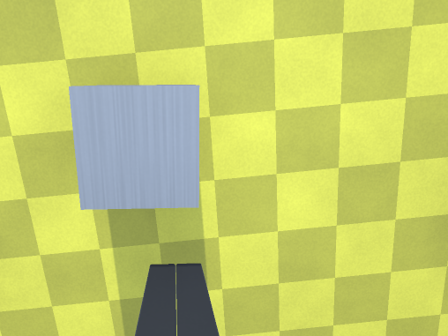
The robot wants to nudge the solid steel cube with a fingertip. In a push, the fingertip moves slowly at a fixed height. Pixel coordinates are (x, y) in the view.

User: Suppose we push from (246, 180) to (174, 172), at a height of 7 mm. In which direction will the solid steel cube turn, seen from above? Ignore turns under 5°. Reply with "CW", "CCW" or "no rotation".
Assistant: CW
